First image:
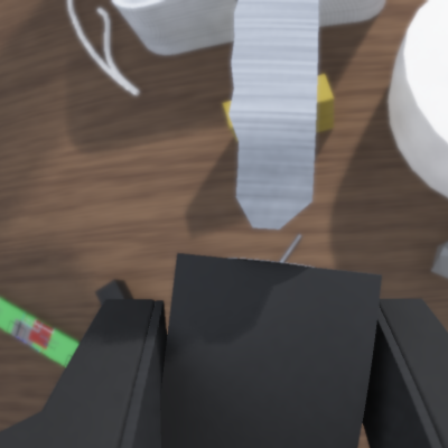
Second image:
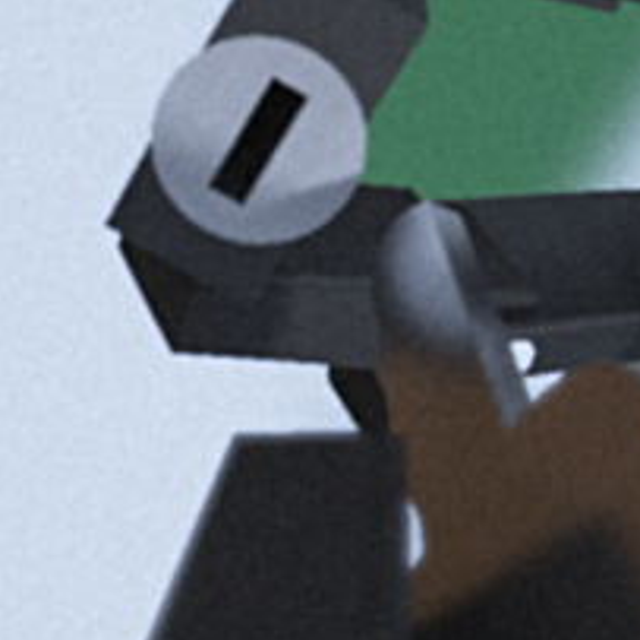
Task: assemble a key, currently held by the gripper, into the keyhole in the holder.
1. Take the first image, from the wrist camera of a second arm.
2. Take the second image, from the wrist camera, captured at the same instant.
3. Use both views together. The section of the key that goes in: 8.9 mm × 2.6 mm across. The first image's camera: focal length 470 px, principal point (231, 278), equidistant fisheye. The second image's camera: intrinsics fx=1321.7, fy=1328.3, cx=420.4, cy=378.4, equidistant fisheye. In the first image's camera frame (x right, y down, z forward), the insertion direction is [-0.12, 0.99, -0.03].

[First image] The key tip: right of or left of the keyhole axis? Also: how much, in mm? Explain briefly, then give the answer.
Tip at (267, 228), keyhole at (274, 266)
Gap along the axis ≈ 3.0 mm
Pushed straight in, it lands at (263, 257)
Its miss has a component of 11.2 px left
Scale that way ≈ 8.72 px/mm
Offset = 11.2 / 8.72 = 1.3 mm
Answer: left, 1.3 mm
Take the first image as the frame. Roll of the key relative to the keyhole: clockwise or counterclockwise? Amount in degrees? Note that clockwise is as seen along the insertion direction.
counterclockwise, 3°
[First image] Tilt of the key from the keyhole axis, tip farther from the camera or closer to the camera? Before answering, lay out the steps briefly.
Tip at (267, 228)
20 mm back along its center line: (275, 40)
If it were straight, that would be at (285, 55)
The difference has a component of 17.2 px closer to the camera
At about 4.45 px/mm, that's 17.2 / 4.45 = 3.9 mm
Its rear end leans asin(3.9 / 20) = 11° that way, so its tip points farther from the camera
Answer: farther
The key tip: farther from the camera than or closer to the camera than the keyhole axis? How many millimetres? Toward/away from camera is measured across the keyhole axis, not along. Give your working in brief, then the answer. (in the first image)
The first image: tip at (267, 228), keyhole at (274, 266)
The second image: tip at (402, 240), keyhole at (257, 142)
Let g be the gap along the axis, d the offset away from the first image's camera, and s the offset to the right in the first image
s ≈ -1.3 mm
In the first image it looks 3.8 mm out along the axis: 1.0 g - 0.07 d = 3.8
In the second image it looks 11.5 mm across the axis (right is positive): -1.0 d + 0.07 s = 11.5
Solving: g = 3.0 mm, d = -11.6 mm
Answer: closer, 11.6 mm
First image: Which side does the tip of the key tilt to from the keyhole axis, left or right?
right
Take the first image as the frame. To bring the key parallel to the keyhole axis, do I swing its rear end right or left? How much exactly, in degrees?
right, 3°
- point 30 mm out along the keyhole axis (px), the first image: (295, 54)
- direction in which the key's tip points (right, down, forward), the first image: [-0.05, 0.99, 0.16]
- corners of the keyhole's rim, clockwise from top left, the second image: (272, 75), (310, 97), (243, 206), (207, 186)
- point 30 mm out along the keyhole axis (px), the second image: (192, 330)
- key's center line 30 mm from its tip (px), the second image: (492, 534)
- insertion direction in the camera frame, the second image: [-0.01, -0.46, 0.89]
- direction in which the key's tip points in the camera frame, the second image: [-0.16, -0.57, 0.81]
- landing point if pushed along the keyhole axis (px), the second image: (402, 224)
